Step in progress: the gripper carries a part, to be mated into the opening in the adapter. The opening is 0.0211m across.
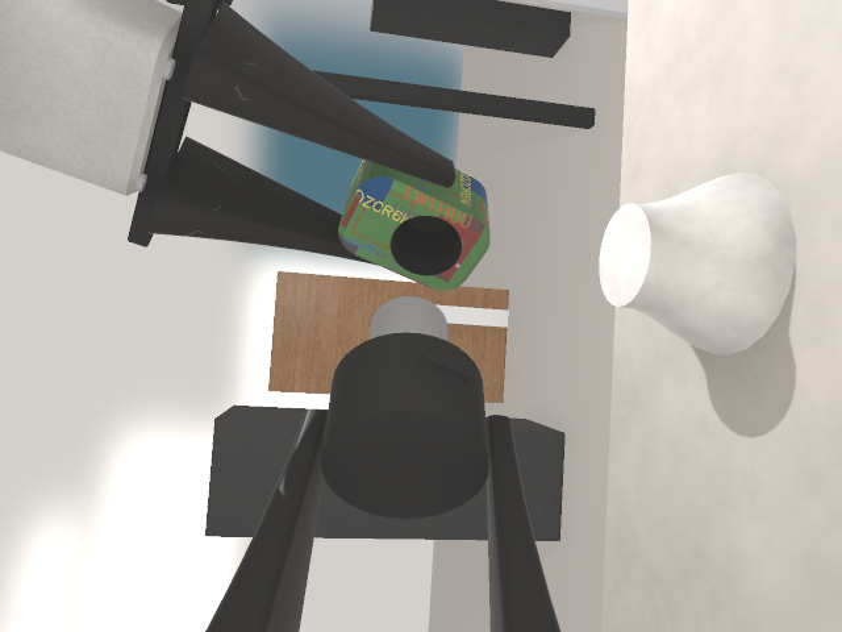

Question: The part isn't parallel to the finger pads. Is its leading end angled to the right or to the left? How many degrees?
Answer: Left, 3°

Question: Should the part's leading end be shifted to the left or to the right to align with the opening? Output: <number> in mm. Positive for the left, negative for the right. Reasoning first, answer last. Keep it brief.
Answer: Leading end at (409, 325), opening at (425, 246)
Gap along the axis ≈ 26.8 mm
Pushed straight in, it lands at (414, 267)
Its miss has a component of 9.3 px to the left
Scale that way ≈ 3.34 px/mm
Offset = 9.3 / 3.34 = 2.8 mm
Answer: -2.8

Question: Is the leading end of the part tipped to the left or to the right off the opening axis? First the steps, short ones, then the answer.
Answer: Leading end at (409, 325)
30 mm back along its center line: (407, 407)
If it were straight, that would be at (401, 411)
The difference has a component of 5.3 px to the right
At about 4.35 px/mm, that's 5.3 / 4.35 = 1.2 mm
Its tail end leans asin(1.2 / 30) = 2° that way, so its leading end points to the left
Answer: Left

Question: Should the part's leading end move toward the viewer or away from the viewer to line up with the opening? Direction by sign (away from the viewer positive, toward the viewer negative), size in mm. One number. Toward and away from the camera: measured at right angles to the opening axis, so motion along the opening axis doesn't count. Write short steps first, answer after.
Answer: Leading end at (409, 325), opening at (425, 246)
Gap along the axis ≈ 26.8 mm
Pushed straight in, it lands at (414, 267)
Its miss has a component of 21.6 px away from the viewer
Scale that way ≈ 2.76 px/mm
Offset = 21.6 / 2.76 = 7.8 mm
Answer: -7.8

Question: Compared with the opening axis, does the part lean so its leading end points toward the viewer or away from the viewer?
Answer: Away

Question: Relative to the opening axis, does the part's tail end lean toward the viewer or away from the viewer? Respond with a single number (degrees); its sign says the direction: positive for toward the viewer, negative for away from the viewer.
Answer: 3

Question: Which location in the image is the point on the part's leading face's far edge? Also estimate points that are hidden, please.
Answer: (407, 353)

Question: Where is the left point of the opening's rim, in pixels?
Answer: (390, 243)

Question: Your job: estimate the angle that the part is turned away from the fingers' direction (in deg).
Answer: 4°
